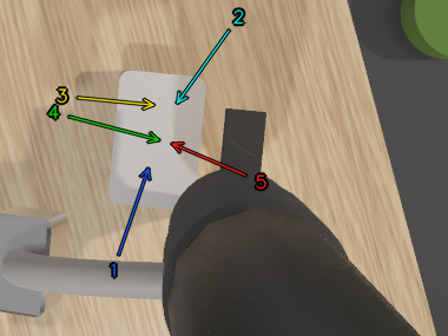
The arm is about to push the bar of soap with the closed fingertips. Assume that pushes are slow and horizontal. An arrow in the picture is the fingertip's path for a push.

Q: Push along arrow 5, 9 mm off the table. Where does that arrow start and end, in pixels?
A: From [245, 175] to [172, 143]

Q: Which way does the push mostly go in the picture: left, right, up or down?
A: left

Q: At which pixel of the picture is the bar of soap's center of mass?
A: [157, 138]

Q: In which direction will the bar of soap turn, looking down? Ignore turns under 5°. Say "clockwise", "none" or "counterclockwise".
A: none
